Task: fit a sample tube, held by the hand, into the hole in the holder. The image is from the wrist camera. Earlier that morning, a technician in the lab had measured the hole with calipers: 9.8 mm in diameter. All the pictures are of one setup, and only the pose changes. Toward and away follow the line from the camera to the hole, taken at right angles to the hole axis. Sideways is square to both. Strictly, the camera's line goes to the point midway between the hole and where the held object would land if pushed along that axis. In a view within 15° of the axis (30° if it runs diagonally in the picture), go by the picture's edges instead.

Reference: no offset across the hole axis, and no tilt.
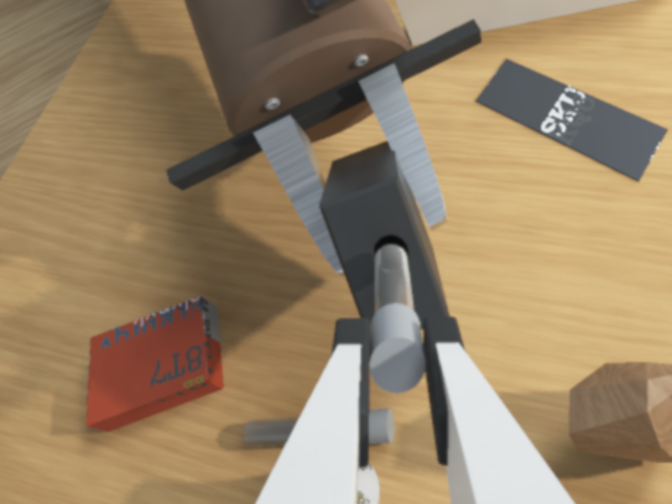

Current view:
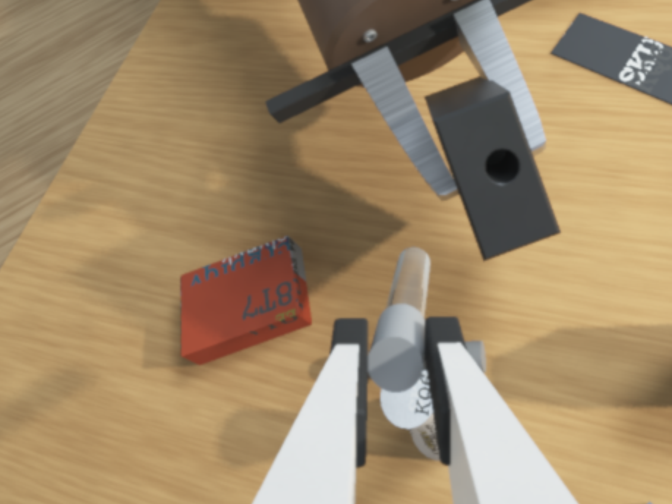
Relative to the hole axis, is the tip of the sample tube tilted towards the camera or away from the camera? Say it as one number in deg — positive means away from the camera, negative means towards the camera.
2
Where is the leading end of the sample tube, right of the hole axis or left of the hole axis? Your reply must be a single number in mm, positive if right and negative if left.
-31.4
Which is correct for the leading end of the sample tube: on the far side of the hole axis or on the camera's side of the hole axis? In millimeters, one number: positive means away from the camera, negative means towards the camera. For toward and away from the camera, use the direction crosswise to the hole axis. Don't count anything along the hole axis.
15.5
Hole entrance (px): [502, 166]

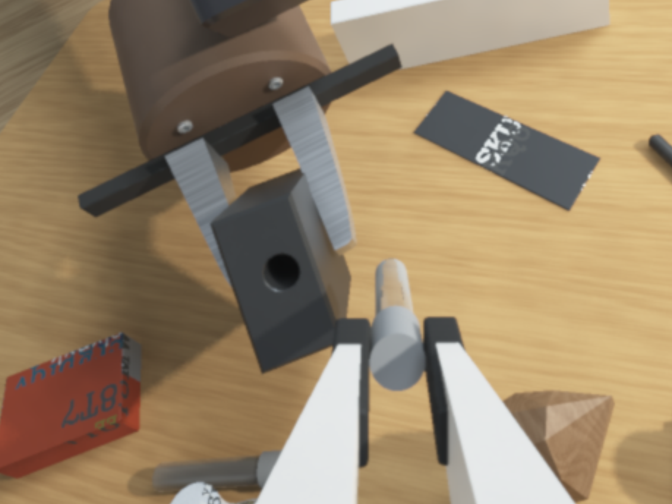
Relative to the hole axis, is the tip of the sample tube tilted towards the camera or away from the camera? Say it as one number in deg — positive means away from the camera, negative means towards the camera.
0
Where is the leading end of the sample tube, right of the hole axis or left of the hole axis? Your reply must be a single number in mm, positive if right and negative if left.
29.5
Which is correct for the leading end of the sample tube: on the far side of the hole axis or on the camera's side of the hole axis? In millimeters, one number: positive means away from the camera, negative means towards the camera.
-5.8
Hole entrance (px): [281, 272]

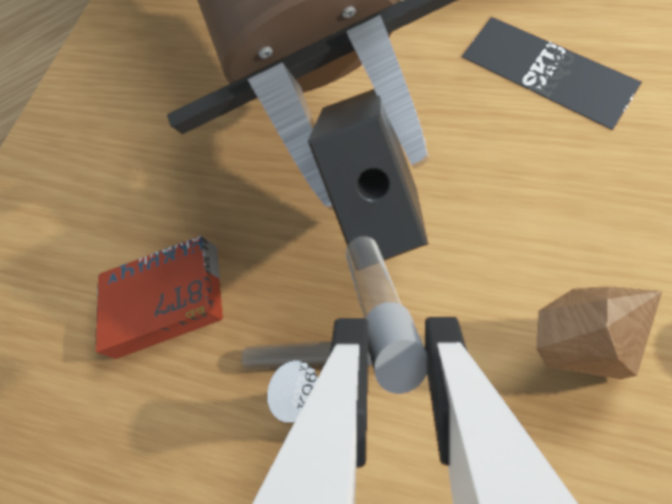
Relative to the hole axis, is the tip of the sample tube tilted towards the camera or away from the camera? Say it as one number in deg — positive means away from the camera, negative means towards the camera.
-1
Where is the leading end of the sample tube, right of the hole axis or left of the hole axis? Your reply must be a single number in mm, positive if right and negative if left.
-2.7
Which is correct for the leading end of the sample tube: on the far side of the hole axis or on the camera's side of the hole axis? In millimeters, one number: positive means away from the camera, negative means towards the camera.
11.6
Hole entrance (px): [373, 184]

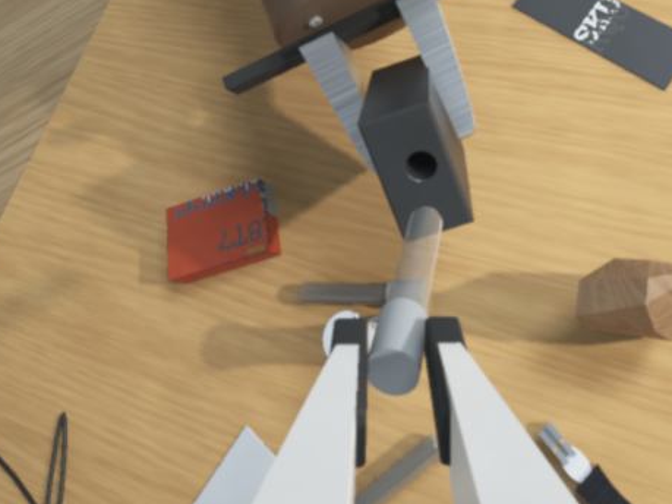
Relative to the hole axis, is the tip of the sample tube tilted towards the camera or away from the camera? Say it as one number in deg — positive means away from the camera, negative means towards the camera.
-2
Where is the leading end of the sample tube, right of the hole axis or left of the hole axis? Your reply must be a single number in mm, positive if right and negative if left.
1.6
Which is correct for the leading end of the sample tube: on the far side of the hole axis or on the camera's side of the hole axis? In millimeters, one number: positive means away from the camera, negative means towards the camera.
2.1
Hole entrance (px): [421, 166]

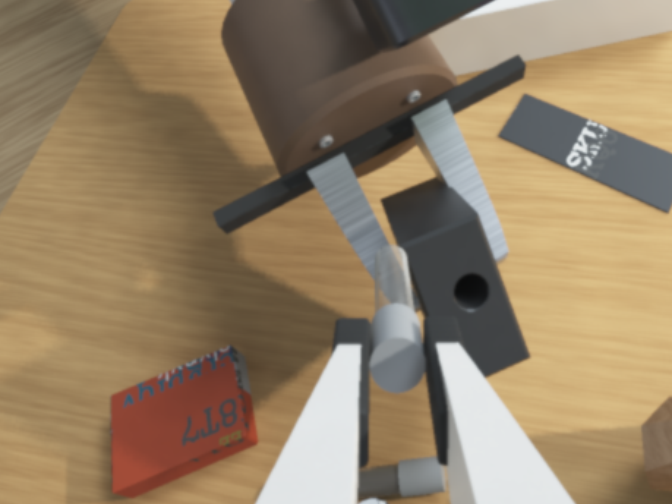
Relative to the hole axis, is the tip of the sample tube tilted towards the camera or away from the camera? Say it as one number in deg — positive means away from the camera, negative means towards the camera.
-1
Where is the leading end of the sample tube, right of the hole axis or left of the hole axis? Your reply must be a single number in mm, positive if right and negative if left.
-15.6
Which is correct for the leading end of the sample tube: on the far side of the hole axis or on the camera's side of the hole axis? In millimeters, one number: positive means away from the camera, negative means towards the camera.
-18.9
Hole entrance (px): [471, 292]

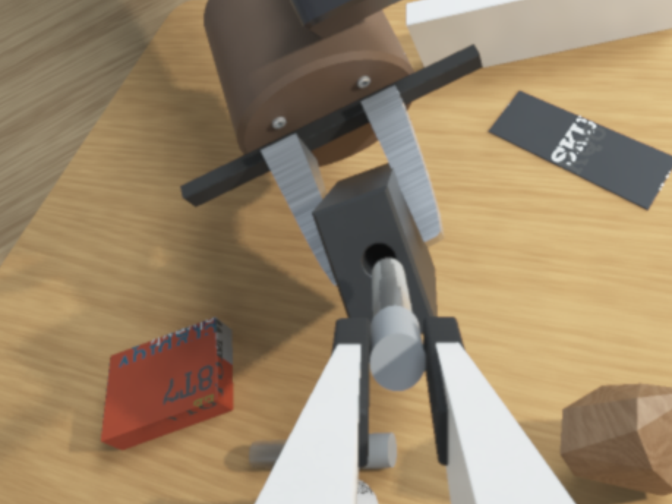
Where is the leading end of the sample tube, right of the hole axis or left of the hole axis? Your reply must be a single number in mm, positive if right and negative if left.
3.2
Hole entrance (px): [379, 260]
